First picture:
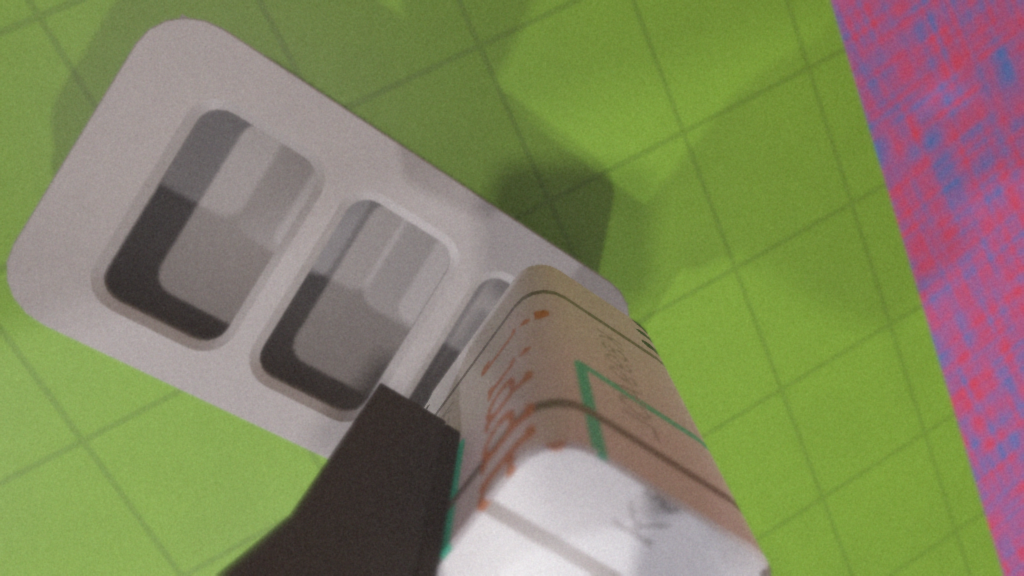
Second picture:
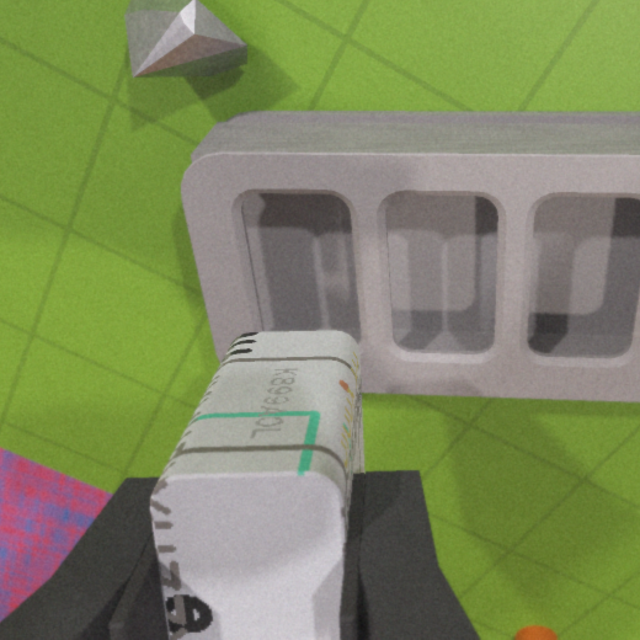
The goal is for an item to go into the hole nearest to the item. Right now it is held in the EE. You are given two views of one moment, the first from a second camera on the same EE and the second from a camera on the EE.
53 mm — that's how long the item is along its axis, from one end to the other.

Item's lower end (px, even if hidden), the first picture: (517, 401)
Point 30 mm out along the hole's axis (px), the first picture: (512, 423)
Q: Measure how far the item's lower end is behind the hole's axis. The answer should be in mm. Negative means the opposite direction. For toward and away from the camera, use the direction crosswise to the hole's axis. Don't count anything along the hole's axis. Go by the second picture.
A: 3.8
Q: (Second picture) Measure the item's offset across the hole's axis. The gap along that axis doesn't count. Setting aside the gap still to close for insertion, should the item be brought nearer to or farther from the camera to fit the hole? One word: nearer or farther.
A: nearer
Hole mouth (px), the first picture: (484, 379)
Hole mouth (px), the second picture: (302, 280)
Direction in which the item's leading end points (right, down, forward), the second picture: [-0.03, -0.31, 0.95]
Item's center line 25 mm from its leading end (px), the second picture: (283, 503)
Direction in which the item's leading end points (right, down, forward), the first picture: [0.01, -0.31, 0.95]
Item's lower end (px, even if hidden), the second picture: (300, 434)
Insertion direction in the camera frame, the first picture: [-0.24, -0.16, 0.96]
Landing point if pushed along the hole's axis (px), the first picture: (470, 337)
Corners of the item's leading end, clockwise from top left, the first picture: (533, 255), (659, 339), (504, 527), (386, 459)
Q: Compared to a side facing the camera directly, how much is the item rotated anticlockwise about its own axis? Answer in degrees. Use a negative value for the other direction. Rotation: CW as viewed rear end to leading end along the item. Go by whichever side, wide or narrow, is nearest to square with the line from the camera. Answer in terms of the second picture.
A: 15
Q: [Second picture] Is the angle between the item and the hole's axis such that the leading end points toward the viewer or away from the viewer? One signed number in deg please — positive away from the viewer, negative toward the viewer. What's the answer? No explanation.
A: 17
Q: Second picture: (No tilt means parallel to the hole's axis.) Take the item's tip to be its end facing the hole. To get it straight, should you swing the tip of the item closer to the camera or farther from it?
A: closer
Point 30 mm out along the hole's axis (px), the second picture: (274, 352)
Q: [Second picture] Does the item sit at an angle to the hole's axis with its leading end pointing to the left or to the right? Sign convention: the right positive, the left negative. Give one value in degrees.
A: -1
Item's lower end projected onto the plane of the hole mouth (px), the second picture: (339, 304)
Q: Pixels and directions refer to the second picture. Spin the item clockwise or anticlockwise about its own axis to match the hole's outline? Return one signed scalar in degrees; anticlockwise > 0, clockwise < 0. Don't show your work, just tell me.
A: 1
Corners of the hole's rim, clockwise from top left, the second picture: (236, 195), (347, 197), (362, 354), (264, 351)
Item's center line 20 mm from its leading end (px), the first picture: (517, 469)
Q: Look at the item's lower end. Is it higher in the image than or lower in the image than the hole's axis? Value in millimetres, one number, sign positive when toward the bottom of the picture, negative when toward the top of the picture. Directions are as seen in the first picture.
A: -11.2
